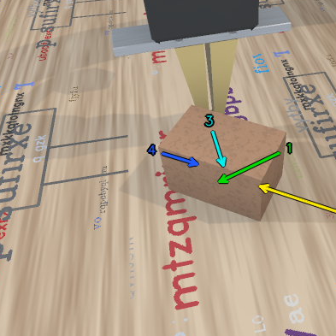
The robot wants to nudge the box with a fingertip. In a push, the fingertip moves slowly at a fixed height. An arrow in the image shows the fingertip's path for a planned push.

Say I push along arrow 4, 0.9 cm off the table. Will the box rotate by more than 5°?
No.
